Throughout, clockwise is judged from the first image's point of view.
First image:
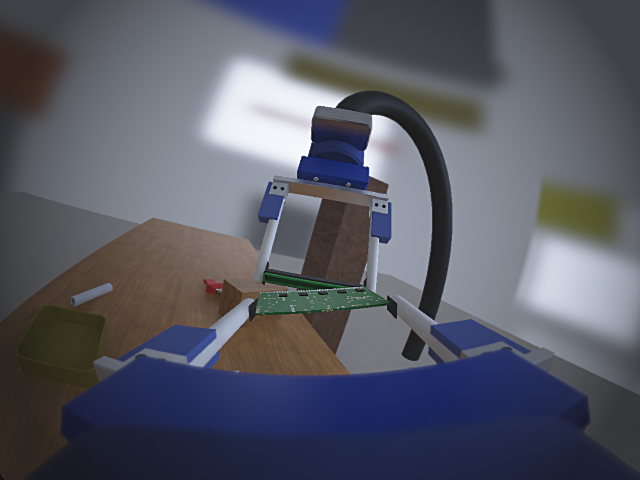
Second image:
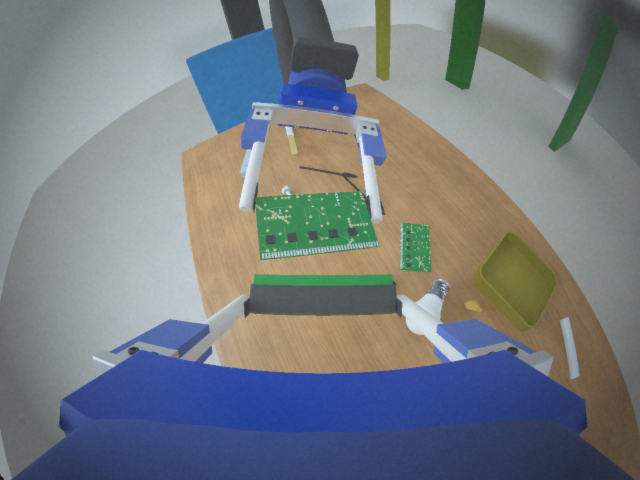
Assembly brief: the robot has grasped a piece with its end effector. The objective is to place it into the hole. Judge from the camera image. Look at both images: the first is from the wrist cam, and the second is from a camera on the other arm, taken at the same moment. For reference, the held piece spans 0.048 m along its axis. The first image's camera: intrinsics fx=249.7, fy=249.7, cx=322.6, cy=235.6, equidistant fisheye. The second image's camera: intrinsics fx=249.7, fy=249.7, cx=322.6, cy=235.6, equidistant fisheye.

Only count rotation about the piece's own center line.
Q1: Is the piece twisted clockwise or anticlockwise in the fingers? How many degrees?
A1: 0°
